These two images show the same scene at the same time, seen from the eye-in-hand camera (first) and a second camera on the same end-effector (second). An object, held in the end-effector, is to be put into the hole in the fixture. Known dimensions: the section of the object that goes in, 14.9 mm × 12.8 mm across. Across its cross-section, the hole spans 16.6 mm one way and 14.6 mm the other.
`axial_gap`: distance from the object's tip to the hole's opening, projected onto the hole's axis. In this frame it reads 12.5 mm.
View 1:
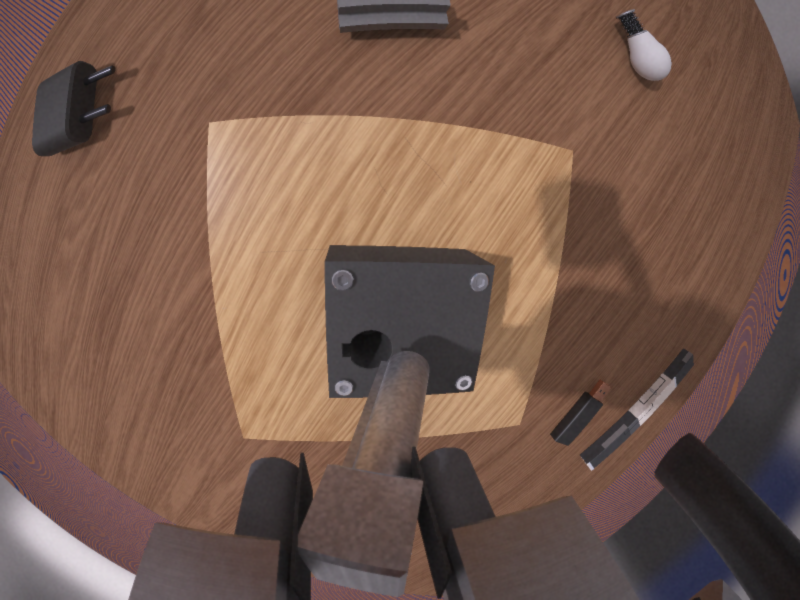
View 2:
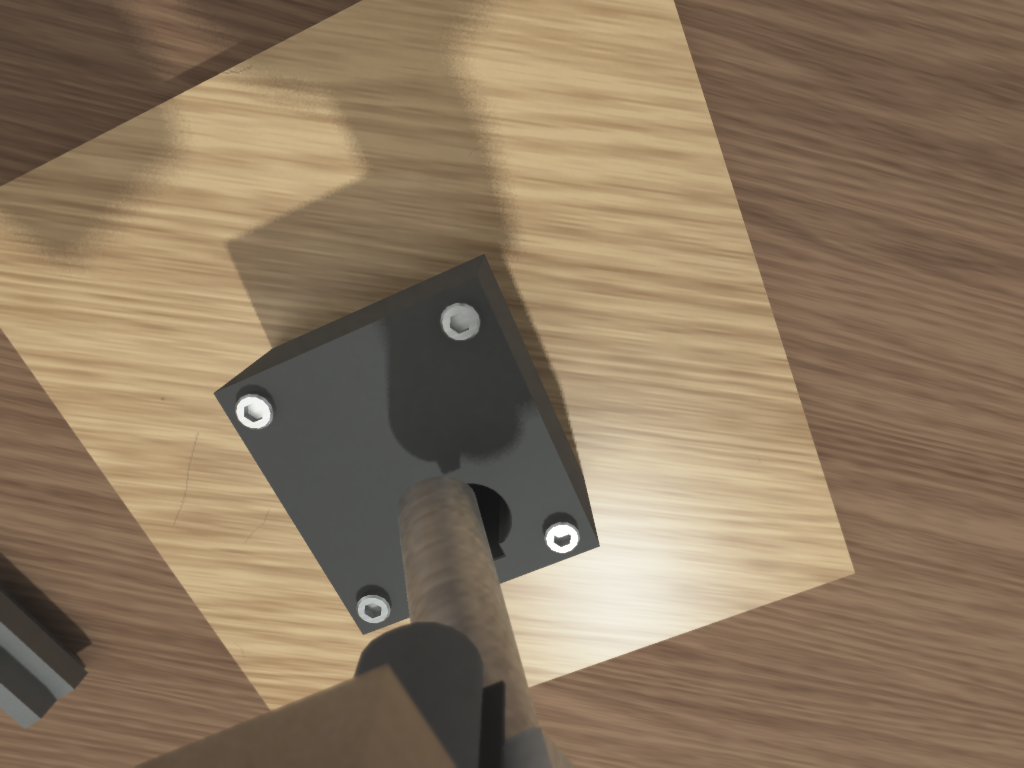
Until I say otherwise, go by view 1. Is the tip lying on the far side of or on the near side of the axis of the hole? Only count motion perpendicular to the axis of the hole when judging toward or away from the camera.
far side

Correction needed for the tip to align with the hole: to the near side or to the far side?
near side
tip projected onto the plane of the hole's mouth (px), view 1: [402, 349]

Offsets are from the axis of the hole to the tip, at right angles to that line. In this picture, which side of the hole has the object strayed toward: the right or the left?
It has strayed toward the right.

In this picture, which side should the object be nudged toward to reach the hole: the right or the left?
It should be nudged toward the left.
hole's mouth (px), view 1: [370, 350]
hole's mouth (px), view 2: [470, 520]

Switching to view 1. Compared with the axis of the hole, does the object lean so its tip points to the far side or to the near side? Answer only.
near side
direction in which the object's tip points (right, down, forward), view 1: [0.18, -0.42, 0.89]

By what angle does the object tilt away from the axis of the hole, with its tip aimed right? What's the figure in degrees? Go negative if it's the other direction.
19
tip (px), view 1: [408, 368]
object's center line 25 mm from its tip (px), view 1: [393, 428]
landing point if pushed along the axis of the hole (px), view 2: [444, 472]

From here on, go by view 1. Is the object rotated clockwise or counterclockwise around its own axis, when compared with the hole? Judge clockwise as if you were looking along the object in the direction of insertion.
counterclockwise

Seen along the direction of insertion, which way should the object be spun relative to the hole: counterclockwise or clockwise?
It should be spun clockwise.
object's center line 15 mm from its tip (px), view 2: [451, 579]
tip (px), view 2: [437, 507]
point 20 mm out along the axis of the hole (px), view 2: [463, 587]
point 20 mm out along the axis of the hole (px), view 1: [376, 383]

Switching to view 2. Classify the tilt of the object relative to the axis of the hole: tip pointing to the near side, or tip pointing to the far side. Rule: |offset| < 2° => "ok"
near side

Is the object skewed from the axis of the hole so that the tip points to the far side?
no
